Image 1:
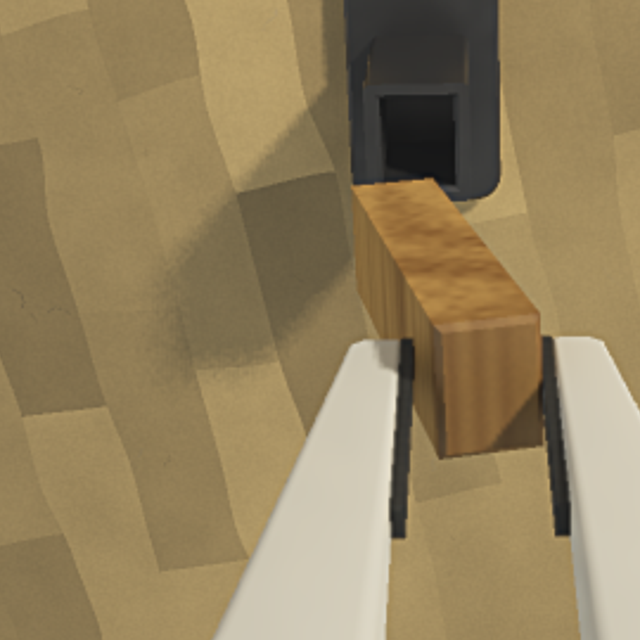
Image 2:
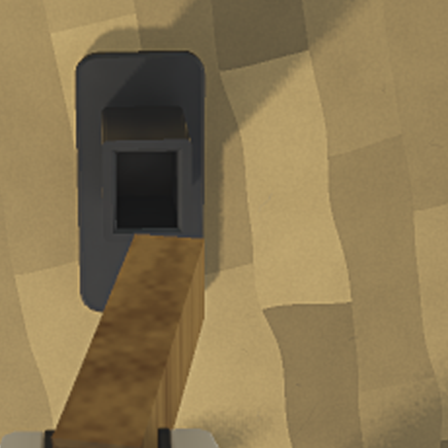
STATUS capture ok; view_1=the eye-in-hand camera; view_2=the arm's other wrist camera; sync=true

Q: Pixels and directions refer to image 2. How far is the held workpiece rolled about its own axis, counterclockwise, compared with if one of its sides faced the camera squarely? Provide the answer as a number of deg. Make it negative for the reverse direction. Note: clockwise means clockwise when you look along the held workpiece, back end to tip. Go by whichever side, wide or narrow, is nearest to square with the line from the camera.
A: 17
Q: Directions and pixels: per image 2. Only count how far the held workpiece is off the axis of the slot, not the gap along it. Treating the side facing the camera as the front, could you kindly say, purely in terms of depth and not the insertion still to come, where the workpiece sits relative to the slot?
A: Behind it
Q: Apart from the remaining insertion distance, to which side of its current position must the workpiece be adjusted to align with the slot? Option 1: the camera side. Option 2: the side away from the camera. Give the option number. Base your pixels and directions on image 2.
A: 1
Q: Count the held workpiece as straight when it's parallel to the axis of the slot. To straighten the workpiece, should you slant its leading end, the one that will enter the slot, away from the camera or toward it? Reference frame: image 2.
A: away
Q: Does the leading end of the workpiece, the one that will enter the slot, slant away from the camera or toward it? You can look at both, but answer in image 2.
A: toward
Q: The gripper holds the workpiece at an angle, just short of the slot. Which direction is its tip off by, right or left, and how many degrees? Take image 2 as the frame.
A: Right, 14 degrees
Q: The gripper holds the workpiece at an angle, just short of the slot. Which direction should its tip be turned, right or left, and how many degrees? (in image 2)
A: Left, 14 degrees
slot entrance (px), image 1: (417, 144)
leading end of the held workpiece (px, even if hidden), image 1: (393, 233)
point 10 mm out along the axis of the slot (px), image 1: (416, 165)
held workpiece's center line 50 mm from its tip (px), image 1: (464, 345)
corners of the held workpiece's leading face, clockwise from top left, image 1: (355, 189), (426, 183), (430, 275), (360, 282)
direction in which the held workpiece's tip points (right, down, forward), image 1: [-0.20, -0.19, 0.96]
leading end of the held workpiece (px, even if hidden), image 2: (170, 274)
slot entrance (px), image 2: (147, 191)
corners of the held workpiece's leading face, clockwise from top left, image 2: (140, 236), (200, 240), (200, 311), (141, 306)
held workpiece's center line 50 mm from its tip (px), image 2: (116, 433)
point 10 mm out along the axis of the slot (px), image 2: (149, 206)
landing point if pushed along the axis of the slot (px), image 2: (159, 200)
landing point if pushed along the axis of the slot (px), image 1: (402, 133)
